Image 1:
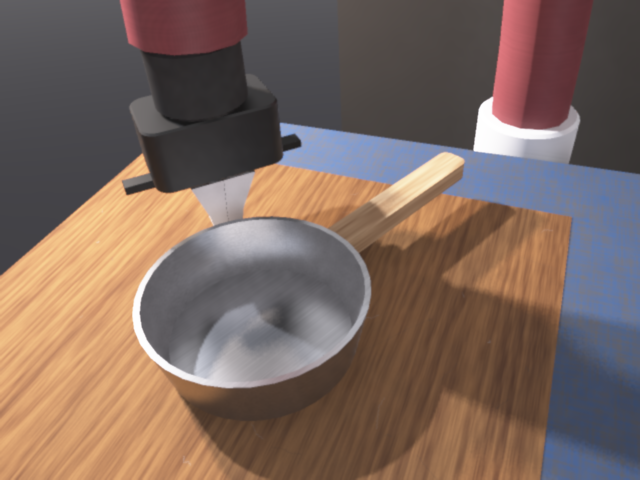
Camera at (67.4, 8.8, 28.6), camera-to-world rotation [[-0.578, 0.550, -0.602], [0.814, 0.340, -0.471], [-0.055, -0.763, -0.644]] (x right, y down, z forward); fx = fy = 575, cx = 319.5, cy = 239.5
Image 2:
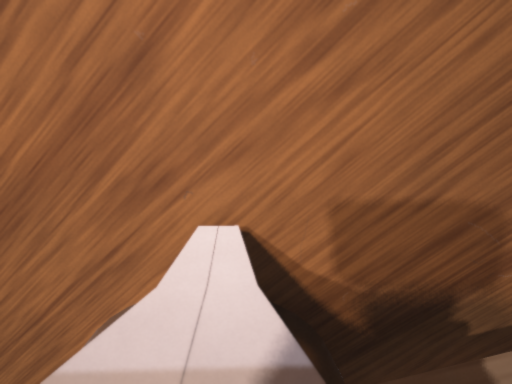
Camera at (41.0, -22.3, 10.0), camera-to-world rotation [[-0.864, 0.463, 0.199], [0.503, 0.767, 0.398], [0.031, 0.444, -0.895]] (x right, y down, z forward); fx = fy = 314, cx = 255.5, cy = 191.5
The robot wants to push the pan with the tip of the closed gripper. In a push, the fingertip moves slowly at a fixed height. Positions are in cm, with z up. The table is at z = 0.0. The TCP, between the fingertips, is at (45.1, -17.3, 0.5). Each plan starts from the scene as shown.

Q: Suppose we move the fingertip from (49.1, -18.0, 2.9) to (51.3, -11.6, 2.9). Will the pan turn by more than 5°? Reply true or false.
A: true

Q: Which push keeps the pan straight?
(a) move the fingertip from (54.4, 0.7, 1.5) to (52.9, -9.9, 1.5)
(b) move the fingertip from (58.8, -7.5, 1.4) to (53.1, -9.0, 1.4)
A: (b)

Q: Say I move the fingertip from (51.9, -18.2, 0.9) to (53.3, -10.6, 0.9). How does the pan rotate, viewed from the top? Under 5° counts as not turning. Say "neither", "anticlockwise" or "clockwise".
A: anticlockwise

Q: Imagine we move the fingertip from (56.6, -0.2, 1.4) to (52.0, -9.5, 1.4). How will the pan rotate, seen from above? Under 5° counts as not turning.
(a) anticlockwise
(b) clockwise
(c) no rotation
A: b
